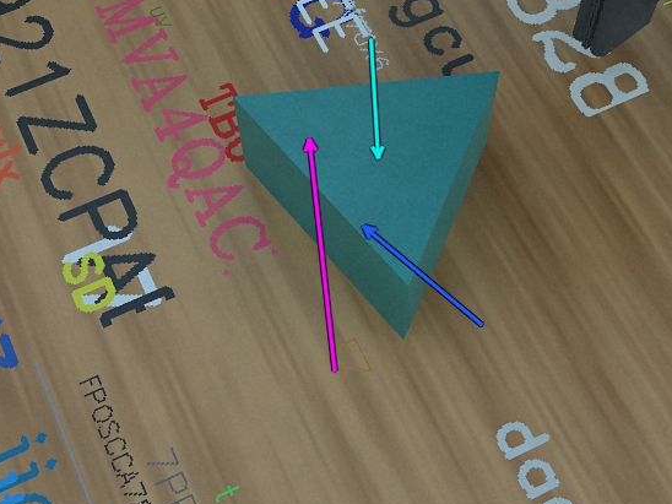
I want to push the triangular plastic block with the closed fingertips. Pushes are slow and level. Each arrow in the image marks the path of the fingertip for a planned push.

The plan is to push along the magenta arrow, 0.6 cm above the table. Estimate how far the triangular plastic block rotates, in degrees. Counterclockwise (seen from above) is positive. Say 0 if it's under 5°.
-21

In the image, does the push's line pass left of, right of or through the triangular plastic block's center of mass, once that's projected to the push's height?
Left of it

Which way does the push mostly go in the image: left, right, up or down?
up
